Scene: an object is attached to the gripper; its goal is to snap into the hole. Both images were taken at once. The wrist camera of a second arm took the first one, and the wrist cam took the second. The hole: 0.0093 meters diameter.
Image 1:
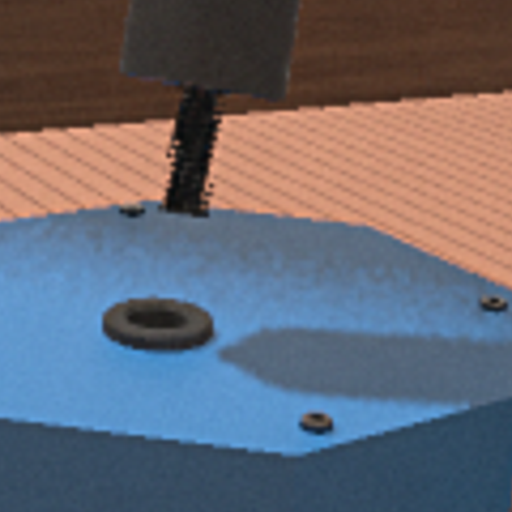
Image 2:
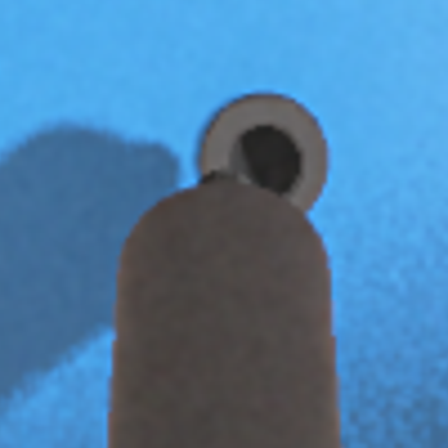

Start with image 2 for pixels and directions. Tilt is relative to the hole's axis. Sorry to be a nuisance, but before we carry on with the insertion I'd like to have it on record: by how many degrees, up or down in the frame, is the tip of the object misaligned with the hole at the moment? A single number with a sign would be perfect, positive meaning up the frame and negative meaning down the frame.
+14°

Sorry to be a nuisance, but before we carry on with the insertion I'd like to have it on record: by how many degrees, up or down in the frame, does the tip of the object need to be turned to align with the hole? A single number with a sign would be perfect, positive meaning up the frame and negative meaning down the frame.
-14°

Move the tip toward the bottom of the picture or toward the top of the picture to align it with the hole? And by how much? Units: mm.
down, 0.2 mm

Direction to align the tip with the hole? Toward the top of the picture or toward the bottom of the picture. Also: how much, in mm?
down, 0.2 mm

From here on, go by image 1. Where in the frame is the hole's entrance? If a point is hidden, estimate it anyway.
[158, 316]

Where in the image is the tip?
[182, 213]

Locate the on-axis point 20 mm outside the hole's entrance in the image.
[165, 188]

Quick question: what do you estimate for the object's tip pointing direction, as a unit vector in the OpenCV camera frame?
[-0.16, 0.98, 0.10]

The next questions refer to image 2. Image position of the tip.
[224, 197]

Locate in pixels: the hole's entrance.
[263, 164]

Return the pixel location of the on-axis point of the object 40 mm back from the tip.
[224, 392]

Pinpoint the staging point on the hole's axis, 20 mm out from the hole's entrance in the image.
[253, 206]

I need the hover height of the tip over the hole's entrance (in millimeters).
17.1 mm

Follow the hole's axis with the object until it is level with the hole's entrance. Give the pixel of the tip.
[234, 162]

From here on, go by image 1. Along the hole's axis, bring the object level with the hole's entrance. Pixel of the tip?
[177, 323]

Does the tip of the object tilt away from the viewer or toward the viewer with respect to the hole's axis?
toward
